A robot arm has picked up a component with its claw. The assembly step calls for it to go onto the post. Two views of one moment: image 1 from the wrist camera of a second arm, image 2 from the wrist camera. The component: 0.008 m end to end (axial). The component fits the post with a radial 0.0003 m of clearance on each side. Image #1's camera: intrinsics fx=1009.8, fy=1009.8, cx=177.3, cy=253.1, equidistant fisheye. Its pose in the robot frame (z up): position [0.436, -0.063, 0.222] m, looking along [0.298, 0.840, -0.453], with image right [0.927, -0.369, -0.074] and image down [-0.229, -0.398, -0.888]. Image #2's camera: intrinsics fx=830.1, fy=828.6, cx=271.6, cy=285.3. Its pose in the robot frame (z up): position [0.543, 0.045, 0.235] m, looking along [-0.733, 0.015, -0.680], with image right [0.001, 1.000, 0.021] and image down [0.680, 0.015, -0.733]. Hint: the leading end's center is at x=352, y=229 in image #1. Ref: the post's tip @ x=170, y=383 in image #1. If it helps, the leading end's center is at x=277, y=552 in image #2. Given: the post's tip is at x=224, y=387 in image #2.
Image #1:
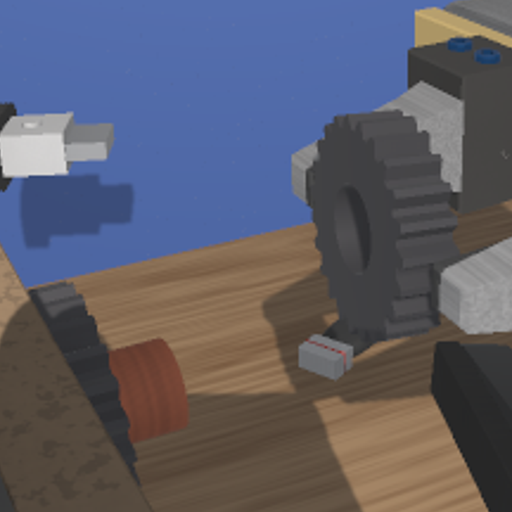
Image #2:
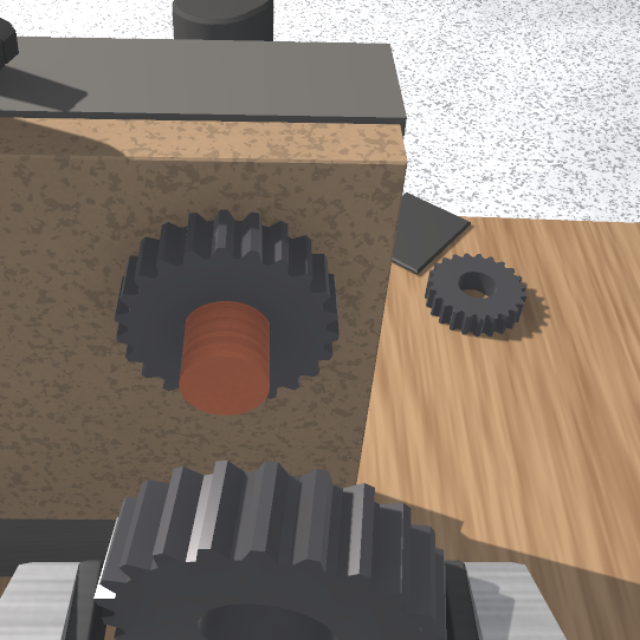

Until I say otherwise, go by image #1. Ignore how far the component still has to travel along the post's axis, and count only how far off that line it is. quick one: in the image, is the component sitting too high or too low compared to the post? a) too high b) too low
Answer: a

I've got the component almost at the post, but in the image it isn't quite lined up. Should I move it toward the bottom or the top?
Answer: bottom

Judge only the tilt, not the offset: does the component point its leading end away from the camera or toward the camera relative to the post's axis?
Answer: Away

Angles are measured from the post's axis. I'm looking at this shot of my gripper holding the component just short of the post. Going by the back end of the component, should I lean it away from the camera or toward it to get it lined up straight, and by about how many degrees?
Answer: Away from the camera, 4.8°

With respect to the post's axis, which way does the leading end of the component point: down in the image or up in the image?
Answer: Up

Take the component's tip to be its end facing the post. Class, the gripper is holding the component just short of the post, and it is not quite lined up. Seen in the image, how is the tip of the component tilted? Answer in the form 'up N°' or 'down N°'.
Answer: up 6.2°

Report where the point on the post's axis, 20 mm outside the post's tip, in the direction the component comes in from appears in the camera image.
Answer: x=307, y=343

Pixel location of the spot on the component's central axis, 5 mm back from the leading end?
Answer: x=384, y=225

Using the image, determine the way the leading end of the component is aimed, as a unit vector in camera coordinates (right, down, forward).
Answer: [-0.97, 0.14, -0.21]

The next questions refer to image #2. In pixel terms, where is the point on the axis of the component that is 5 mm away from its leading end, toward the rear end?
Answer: x=271, y=601

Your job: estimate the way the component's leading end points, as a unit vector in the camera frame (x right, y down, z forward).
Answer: [0.13, -0.71, 0.70]

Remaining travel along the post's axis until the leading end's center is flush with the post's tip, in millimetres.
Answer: 31.0 mm

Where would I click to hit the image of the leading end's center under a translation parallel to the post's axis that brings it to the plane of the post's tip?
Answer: x=276, y=327

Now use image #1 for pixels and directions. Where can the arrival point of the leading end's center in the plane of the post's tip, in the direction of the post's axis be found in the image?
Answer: x=144, y=282

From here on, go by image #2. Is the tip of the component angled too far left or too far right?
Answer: Too far right

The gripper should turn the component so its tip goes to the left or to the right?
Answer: So the tip goes to the left.
